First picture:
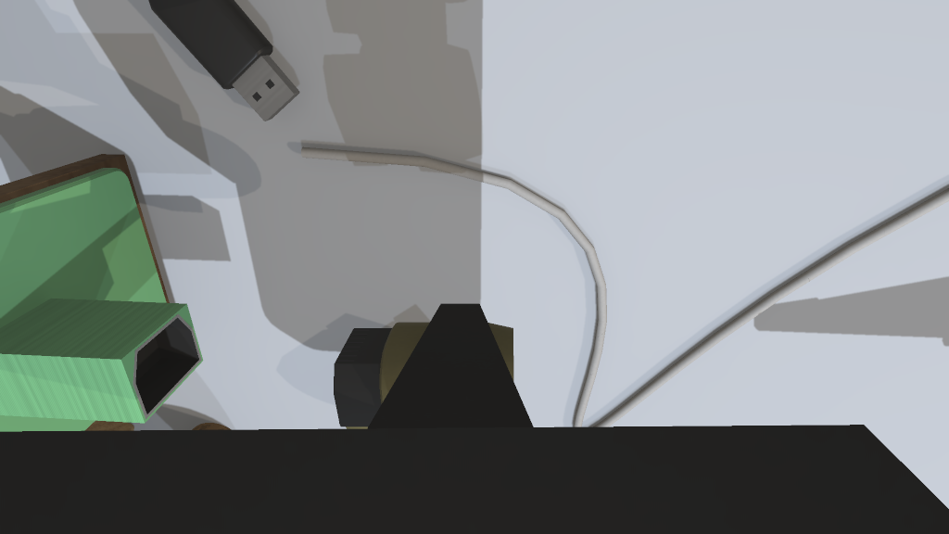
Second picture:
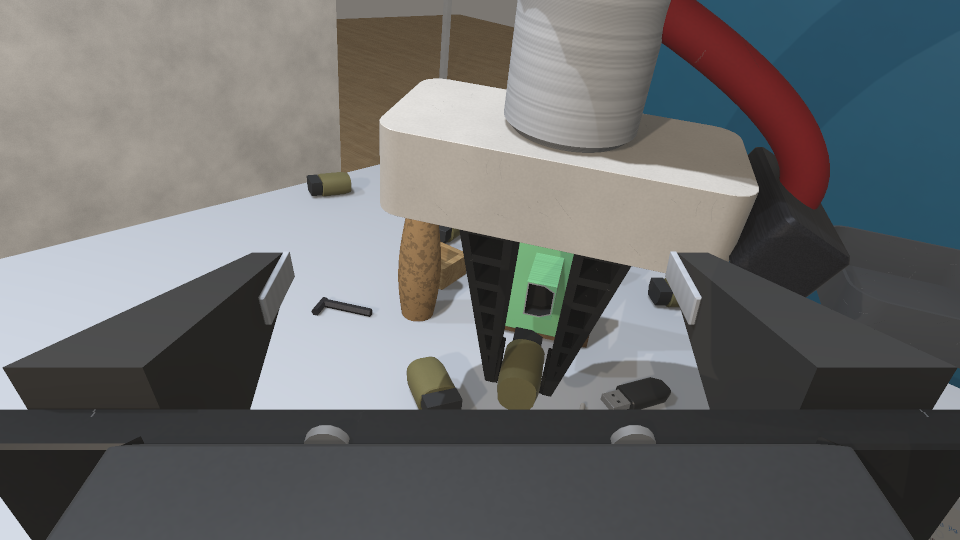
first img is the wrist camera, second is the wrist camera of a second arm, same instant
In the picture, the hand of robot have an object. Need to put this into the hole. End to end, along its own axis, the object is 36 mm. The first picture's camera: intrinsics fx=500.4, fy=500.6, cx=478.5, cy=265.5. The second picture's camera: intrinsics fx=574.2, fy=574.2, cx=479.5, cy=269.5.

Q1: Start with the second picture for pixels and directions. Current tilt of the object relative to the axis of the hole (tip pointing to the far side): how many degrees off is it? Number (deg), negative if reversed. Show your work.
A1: Tip at [526, 344]
30 mm back along its center line: [518, 385]
If it were straight, that would be at [515, 384]
The difference has a component of 0.2 px to the far side
At about 1.68 px/mm, that's 0.2 / 1.68 = 0.1 mm
Its rear end leans asin(0.1 / 30) = 0° that way
Answer: 0
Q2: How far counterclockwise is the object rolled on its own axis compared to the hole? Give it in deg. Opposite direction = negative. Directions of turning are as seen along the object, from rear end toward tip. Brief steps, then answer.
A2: Across its tip, its midline runs from [513, 341] to [540, 347]
Matched to the hole, that would run from [513, 342] to [540, 347]
So it's rolled about 1° clockwise
Answer: -1
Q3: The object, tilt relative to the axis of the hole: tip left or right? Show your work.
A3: Tip at [526, 344]
30 mm back along its center line: [518, 385]
If it were straight, that would be at [515, 384]
The difference has a component of 3.0 px right
At about 2.23 px/mm, that's 3.0 / 2.23 = 1.3 mm
Its rear end leans asin(1.3 / 30) = 2° that way, so its tip points left
Answer: Left
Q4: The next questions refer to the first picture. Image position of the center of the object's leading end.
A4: [348, 371]
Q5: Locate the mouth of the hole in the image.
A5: [167, 360]
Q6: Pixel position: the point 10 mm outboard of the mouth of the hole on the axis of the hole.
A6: [209, 362]
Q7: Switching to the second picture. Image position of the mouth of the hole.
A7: [539, 301]
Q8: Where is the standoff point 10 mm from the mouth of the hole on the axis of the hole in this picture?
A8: [536, 310]
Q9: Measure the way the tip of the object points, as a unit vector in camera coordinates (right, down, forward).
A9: [0.19, -0.50, 0.85]
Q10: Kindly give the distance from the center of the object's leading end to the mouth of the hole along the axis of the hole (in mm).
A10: 42.3 mm
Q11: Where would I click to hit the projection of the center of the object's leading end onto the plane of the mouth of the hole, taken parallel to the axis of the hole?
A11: [539, 299]
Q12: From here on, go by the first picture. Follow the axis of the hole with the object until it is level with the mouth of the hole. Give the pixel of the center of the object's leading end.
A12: [164, 362]
